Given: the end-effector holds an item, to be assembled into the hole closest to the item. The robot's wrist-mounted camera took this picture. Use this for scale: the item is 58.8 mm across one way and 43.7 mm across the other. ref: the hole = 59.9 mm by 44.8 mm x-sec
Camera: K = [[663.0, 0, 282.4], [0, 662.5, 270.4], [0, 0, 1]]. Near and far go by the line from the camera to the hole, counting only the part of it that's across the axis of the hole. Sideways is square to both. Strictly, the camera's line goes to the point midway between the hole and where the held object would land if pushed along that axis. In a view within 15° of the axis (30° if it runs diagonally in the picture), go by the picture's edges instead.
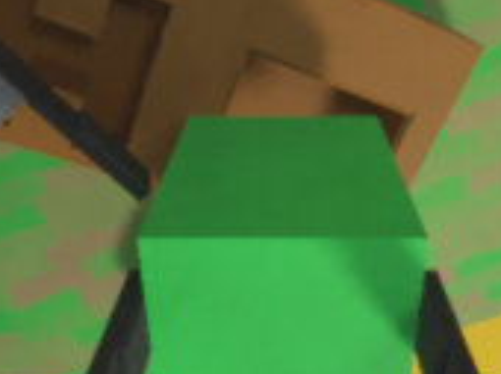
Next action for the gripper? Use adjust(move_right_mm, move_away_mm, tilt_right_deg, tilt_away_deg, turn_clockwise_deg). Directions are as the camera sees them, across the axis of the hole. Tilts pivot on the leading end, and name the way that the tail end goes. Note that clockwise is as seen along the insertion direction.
adjust(11.7, -0.9, 7, 5, 23)
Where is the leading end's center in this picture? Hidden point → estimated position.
(282, 181)
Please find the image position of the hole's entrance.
(305, 146)
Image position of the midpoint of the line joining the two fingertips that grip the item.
(282, 297)
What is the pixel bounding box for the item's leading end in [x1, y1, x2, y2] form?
[189, 116, 376, 241]
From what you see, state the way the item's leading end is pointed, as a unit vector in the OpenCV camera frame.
[0.00, -0.49, 0.87]
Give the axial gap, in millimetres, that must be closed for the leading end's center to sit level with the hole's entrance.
Unclear from this far: probably 15 to 40 mm. A closer look would settle it.
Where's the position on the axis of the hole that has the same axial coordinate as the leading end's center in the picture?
(314, 165)
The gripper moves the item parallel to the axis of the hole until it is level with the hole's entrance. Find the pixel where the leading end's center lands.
(275, 161)
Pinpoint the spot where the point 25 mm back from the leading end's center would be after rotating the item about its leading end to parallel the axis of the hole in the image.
(294, 215)
